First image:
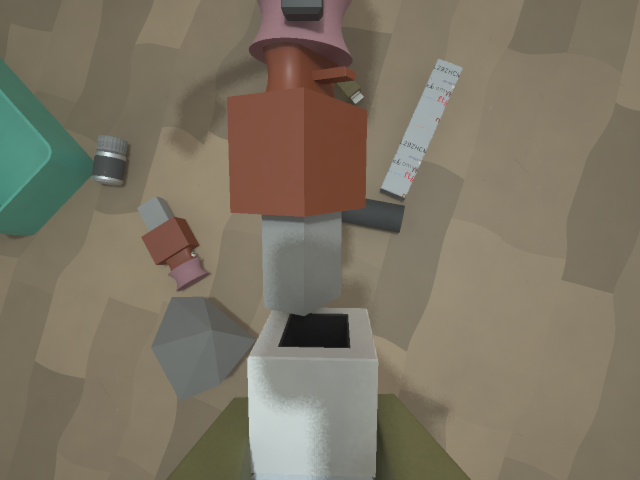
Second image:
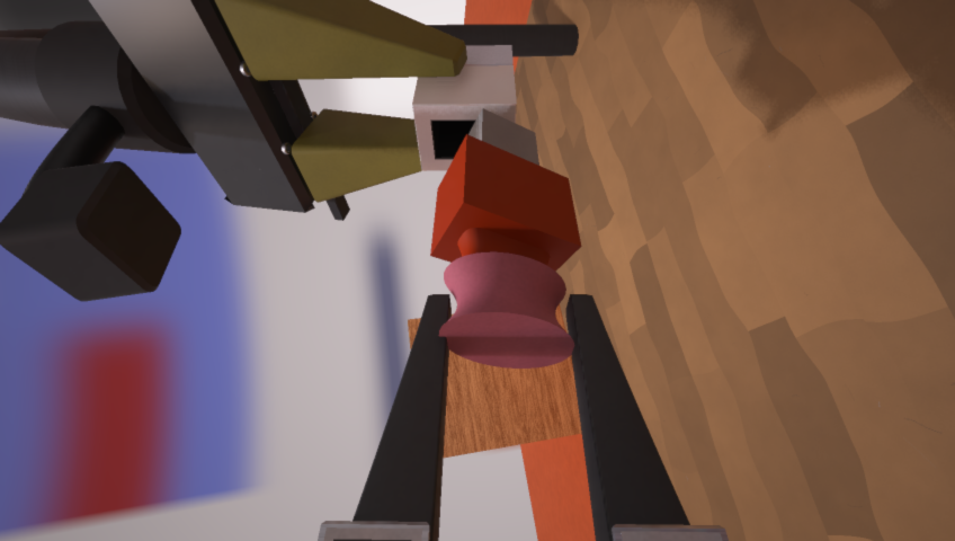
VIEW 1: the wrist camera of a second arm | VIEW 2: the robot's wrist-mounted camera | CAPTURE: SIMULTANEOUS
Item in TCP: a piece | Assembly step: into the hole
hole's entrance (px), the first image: (316, 328)
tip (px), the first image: (303, 302)
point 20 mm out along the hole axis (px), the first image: (316, 246)
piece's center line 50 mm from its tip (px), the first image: (303, 109)
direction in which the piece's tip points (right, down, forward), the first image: [0.00, 0.99, 0.15]
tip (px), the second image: (500, 134)
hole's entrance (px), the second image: (465, 140)
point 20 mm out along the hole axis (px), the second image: (463, 177)
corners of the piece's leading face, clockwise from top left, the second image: (483, 108), (533, 131), (515, 158), (467, 137)
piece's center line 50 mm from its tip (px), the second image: (504, 247)
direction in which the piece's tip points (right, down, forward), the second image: [0.01, -0.78, 0.62]
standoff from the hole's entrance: 2.8 mm
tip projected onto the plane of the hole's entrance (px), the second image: (500, 129)
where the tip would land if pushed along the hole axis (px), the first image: (304, 312)
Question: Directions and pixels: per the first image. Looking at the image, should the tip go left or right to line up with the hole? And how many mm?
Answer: right, 3.2 mm
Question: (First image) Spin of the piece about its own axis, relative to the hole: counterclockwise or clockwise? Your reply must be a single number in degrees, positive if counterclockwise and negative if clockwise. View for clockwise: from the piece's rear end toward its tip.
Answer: -27.0
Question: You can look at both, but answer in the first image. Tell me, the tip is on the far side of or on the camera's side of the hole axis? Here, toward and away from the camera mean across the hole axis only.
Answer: far side
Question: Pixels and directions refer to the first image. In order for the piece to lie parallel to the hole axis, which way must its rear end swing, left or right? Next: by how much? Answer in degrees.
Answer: 0.0°
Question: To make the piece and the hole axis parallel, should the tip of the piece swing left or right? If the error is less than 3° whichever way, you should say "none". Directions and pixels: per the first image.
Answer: none
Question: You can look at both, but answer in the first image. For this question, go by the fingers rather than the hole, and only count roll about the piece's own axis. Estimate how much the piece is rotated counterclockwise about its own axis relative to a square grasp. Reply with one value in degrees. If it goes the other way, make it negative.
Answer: -27.0
